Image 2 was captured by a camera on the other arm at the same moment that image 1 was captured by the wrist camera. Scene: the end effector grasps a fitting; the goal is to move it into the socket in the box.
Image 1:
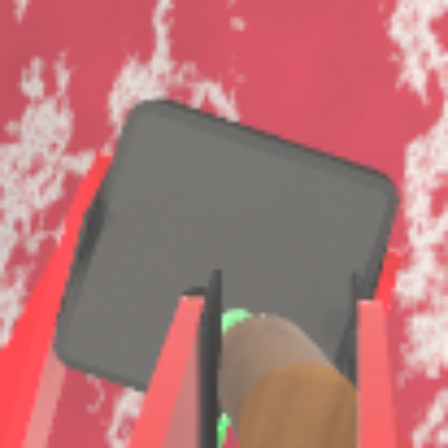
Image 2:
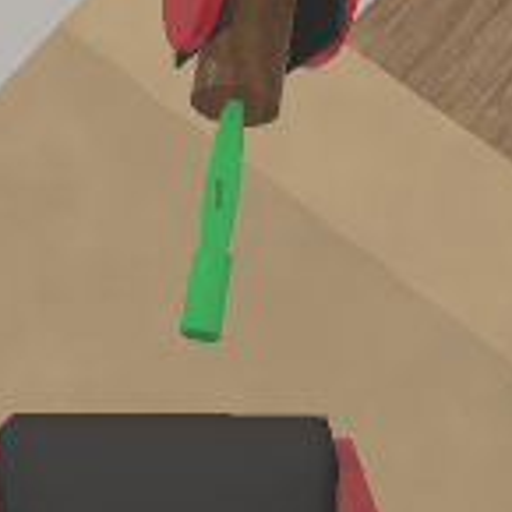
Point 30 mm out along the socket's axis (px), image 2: (156, 175)
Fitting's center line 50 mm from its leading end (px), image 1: (287, 403)
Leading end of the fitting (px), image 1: (237, 329)
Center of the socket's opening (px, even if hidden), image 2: (153, 430)
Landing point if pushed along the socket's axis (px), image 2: (199, 432)
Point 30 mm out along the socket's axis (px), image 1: (177, 347)
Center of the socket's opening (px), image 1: (200, 309)
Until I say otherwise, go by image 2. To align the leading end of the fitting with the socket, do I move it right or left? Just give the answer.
Left
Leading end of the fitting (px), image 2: (200, 335)
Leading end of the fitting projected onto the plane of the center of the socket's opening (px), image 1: (242, 316)
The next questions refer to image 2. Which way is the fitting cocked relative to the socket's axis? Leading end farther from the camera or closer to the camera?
Closer
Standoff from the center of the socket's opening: 11.2 mm
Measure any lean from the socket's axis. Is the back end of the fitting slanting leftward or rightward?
It slants rightward.
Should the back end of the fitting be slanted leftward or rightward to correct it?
It should be slanted leftward.
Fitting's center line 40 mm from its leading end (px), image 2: (247, 21)
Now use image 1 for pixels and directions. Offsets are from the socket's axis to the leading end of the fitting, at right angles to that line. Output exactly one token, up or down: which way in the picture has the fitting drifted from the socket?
down
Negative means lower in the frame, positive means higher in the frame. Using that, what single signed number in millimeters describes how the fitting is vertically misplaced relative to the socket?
-0.9 mm
